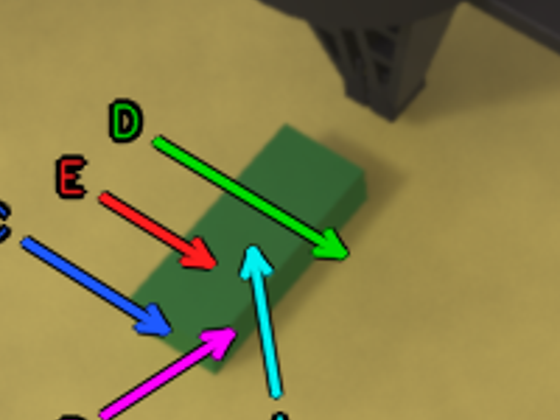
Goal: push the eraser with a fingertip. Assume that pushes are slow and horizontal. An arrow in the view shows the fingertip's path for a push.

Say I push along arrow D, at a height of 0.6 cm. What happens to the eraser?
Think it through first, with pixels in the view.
The push goes from (157, 142) to (341, 253).
In the view, it goes mostly right.
The center of mass is at (251, 247).
The push's line passes above the center of mass.
Pushing right, above the center of mass, turns it clockwise.
Answer: It slides, and turns clockwise by about 55° (seen from above).
